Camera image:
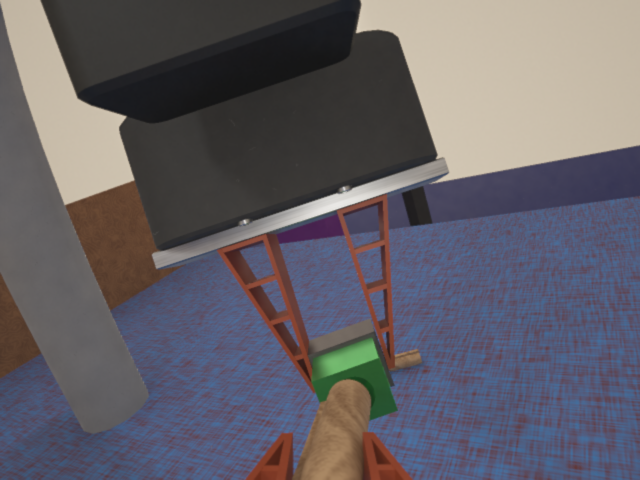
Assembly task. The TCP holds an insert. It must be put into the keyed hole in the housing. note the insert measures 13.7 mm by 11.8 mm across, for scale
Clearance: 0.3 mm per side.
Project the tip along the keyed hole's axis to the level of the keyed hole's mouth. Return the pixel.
(347, 380)
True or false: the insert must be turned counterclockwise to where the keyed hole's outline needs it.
True
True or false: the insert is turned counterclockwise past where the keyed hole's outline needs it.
False
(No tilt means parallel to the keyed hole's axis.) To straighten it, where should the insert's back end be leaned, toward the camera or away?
It should be leaned away from the camera.
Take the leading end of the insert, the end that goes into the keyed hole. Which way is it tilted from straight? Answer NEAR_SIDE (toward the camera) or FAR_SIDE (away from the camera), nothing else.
FAR_SIDE
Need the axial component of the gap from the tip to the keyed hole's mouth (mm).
12.7
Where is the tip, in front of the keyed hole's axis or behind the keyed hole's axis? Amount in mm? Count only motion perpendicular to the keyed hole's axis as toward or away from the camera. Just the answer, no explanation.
5.3 mm in front
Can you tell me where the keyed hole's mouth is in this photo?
(354, 396)
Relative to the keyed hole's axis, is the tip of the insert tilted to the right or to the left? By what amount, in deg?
8 deg right
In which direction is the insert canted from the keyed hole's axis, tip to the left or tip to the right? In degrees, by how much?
8 deg right
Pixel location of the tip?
(349, 400)
